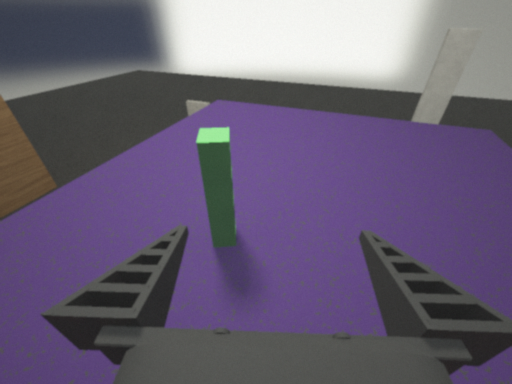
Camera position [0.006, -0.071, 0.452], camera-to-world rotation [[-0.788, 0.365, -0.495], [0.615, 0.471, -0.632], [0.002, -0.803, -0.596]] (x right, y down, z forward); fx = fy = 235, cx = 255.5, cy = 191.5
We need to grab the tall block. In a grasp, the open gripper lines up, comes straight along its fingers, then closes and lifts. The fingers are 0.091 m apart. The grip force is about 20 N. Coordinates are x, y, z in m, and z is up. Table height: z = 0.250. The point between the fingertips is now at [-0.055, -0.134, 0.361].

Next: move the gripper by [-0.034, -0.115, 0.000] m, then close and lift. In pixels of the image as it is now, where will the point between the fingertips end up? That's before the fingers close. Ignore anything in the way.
[217, 141]

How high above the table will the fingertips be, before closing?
0.112 m

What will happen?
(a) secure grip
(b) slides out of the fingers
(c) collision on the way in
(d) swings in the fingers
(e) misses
a
